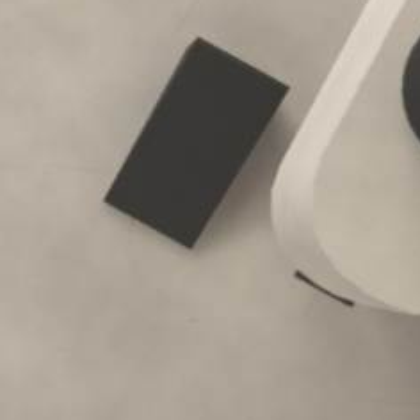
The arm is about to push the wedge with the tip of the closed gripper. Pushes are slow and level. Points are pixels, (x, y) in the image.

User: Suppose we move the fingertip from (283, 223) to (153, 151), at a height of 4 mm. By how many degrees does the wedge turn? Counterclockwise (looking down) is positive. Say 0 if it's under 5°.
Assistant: -47
